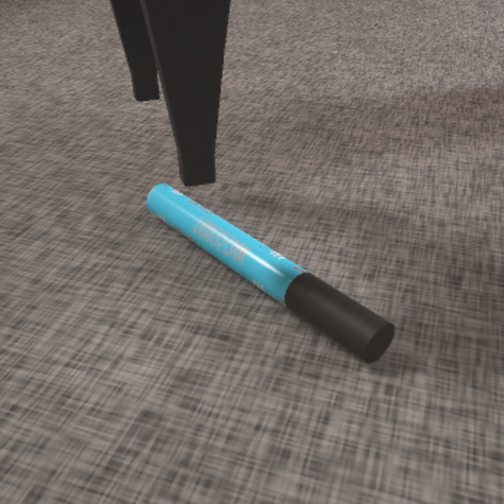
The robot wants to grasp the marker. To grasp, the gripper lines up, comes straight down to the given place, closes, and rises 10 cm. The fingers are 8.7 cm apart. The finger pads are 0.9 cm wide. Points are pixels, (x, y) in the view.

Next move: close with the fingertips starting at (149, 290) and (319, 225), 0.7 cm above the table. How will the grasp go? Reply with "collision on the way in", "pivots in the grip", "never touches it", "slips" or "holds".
holds
